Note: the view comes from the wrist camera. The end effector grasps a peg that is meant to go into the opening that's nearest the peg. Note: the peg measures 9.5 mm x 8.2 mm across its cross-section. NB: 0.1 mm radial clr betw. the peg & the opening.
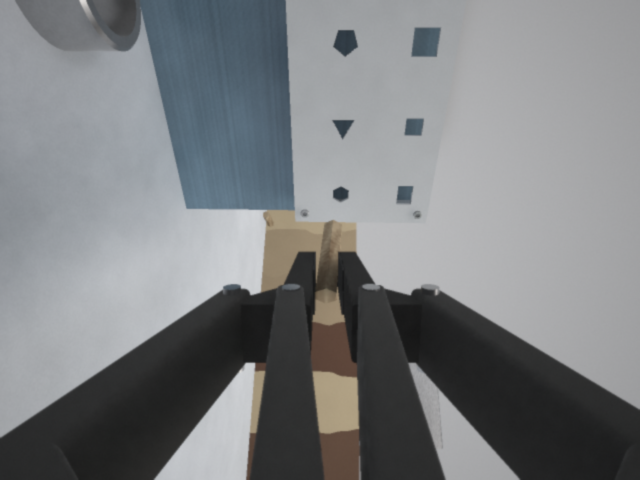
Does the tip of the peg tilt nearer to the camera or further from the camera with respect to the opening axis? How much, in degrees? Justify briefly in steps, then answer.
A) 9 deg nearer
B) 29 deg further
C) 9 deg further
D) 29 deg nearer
If it were straight, the peg would be seen about 31° from end-on
It's seen about 40° from end-on
Its tail end leans 40 - 31 = 9° further from the camera, so its tip points nearer to the camera
So: A
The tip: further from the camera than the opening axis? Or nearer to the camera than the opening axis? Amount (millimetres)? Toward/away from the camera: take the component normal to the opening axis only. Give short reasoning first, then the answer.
Tip at (333, 227), opening at (340, 194)
Gap along the axis ≈ 28.1 mm
Pushed straight in, it lands at (332, 200)
Its miss has a component of 5.9 px further from the camera
Scale that way ≈ 1.69 px/mm
Offset = 5.9 / 1.69 = 3.5 mm
So: Further, 3.5 mm
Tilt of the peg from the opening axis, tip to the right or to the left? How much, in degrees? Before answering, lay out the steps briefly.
Tip at (333, 227)
30 mm back along its center line: (328, 273)
If it were straight, that would be at (333, 265)
The difference has a component of 5.5 px to the left
At about 2.45 px/mm, that's 5.5 / 2.45 = 2.2 mm
Its tail end leans asin(2.2 / 30) = 4° that way, so its tip points to the right
So: Right, 4 deg
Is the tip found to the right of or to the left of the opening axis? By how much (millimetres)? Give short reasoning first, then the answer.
Tip at (333, 227), opening at (340, 194)
Gap along the axis ≈ 28.1 mm
Pushed straight in, it lands at (332, 200)
Its miss has a component of 7.9 px to the left
Scale that way ≈ 1.87 px/mm
Offset = 7.9 / 1.87 = 4.2 mm
So: Left, 4.2 mm
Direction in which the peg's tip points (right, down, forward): [0.09, -0.66, 0.74]
